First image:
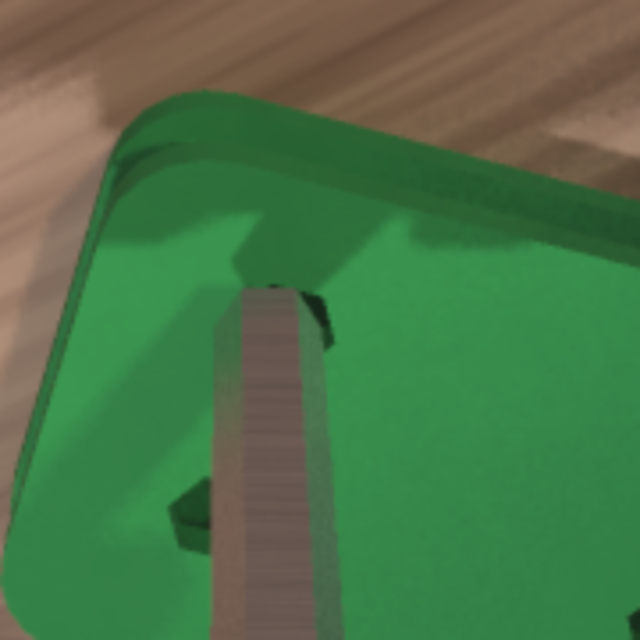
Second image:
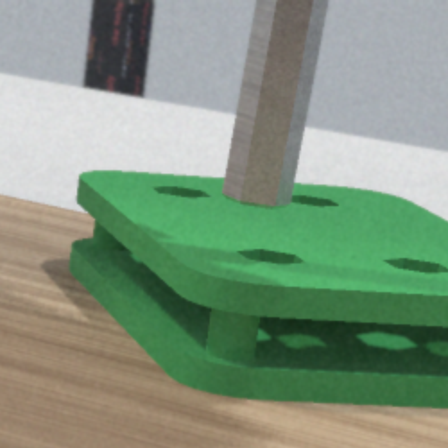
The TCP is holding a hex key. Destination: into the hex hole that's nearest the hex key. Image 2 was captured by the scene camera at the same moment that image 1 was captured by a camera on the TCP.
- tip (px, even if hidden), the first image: (267, 324)
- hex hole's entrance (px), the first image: (283, 330)
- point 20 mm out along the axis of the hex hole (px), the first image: (295, 496)
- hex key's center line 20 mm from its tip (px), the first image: (273, 513)
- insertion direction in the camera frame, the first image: [-0.01, -0.44, 0.90]
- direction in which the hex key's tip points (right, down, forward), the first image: [0.00, -0.48, 0.88]
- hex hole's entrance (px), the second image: (271, 256)
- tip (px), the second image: (255, 202)
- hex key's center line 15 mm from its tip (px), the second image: (282, 55)
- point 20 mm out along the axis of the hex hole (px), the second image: (298, 64)
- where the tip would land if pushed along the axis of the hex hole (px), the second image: (247, 259)
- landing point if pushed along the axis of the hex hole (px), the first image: (265, 281)
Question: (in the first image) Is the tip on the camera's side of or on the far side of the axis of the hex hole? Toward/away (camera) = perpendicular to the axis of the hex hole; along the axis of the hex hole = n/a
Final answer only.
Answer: camera's side
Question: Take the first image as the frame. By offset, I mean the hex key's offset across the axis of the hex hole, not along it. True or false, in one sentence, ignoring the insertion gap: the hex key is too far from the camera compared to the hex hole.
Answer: False, it is not too far from the camera.
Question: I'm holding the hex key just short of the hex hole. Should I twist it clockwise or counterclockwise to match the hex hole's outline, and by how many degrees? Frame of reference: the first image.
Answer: Clockwise, 15 degrees.
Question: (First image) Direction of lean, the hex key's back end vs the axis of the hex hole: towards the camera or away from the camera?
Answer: away
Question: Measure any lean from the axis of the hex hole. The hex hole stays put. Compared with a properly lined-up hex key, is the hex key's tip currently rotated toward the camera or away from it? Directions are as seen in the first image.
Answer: The tip is rotated 3° toward the camera.
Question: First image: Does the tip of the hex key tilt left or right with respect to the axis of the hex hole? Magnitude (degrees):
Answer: 1° right
